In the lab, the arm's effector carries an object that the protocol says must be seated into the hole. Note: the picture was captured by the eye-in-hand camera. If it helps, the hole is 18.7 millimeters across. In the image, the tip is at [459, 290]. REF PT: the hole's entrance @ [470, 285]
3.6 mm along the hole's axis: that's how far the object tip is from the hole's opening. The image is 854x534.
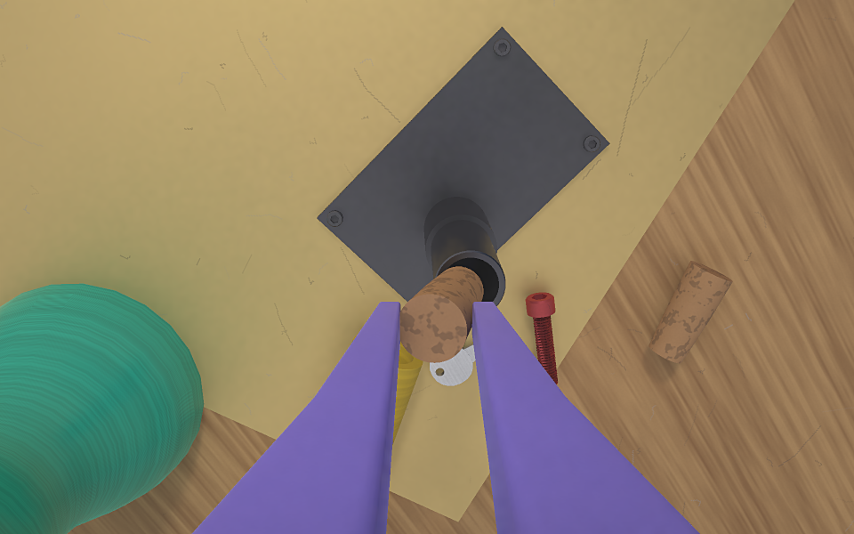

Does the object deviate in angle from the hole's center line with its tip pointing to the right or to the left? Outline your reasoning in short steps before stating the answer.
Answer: Tip at [459, 290]
30 mm back along its center line: [440, 316]
If it were straight, that would be at [466, 325]
The difference has a component of 23.5 px to the left
At about 3.59 px/mm, that's 23.5 / 3.59 = 6.5 mm
Its rear end leans asin(6.5 / 30) = 13° that way, so its tip points to the right
Answer: Right
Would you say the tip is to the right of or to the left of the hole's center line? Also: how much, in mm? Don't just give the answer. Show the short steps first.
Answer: Tip at [459, 290], hole at [470, 285]
Gap along the axis ≈ 3.6 mm
Pushed straight in, it lands at [458, 286]
Its miss has a component of 11.5 px to the left
Scale that way ≈ 3.1 px/mm
Offset = 11.5 / 3.1 = 3.7 mm
Answer: 3.7 mm left
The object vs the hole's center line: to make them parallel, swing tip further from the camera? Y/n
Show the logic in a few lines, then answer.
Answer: Tip at [459, 290]
30 mm back along its center line: [440, 316]
If it were straight, that would be at [466, 325]
The difference has a component of 12.6 px nearer to the camera
At about 3.35 px/mm, that's 12.6 / 3.35 = 3.8 mm
Its rear end leans asin(3.8 / 30) = 7° that way, so its tip points further from the camera
Answer: No
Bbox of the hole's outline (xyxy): [441, 257, 498, 312]
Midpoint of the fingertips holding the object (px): [436, 316]
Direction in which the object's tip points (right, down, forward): [0.22, -0.22, 0.95]
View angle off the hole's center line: 19 degrees
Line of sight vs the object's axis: 18 degrees
